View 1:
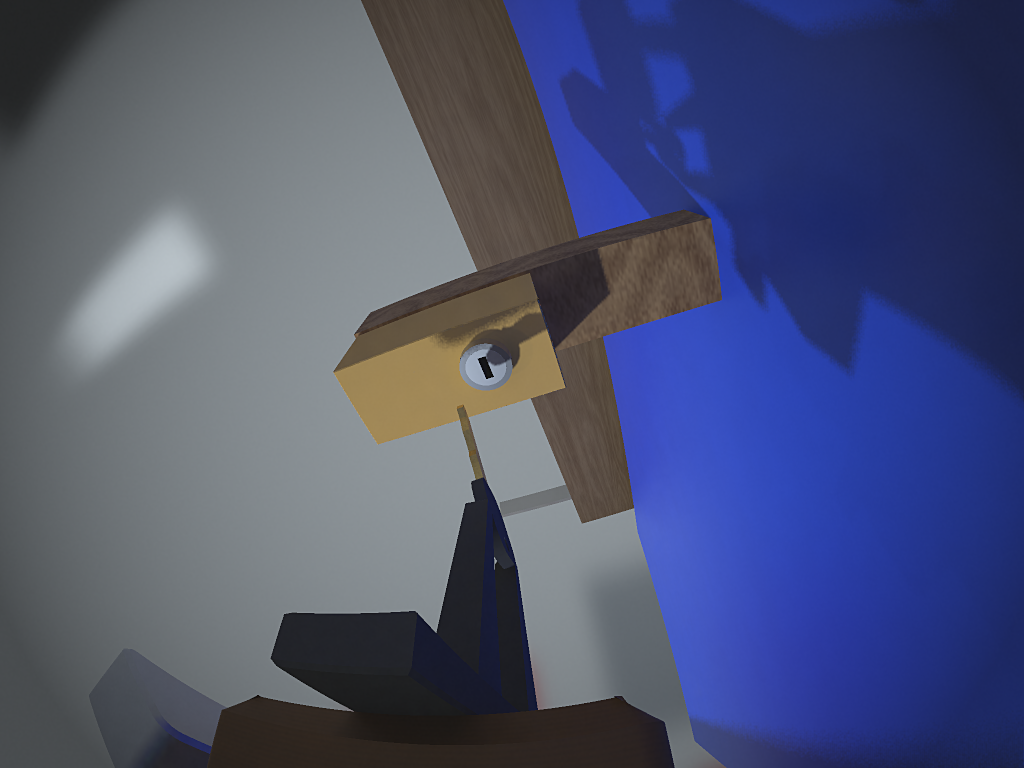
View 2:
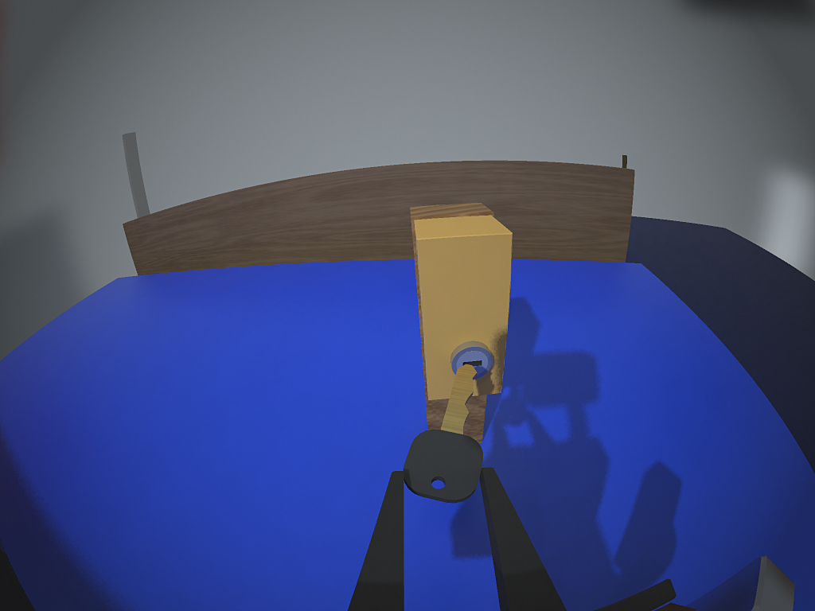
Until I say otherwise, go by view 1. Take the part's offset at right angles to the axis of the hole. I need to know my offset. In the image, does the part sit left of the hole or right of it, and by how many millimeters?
Left of it, 6.9 mm

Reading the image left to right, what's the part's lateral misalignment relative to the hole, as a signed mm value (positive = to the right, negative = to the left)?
-6.9 mm

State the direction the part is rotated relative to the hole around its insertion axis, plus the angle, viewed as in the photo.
clockwise, 4.9°

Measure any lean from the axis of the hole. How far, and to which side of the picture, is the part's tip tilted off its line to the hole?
15.5° to the left

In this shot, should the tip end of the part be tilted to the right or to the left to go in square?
It should be tilted to the right.

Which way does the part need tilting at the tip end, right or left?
Right

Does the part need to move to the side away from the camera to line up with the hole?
No

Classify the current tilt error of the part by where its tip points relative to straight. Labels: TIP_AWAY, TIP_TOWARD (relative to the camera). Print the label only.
TIP_TOWARD

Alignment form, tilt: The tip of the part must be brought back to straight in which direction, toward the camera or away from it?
The tip must be brought back 13.5° away from the camera.
